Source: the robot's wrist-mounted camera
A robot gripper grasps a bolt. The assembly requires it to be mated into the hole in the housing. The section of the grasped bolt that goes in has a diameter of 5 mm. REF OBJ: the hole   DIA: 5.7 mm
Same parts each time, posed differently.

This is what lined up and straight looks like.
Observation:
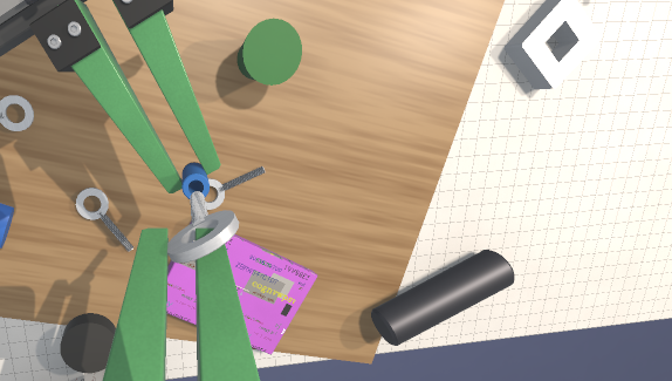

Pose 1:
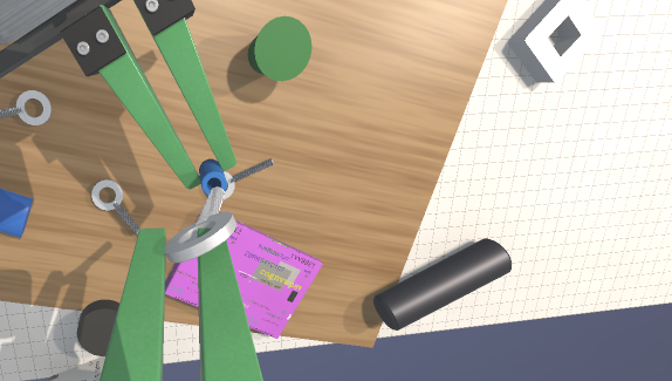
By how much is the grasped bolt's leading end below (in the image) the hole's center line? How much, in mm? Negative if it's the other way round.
-4.1
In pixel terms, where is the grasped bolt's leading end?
(217,193)
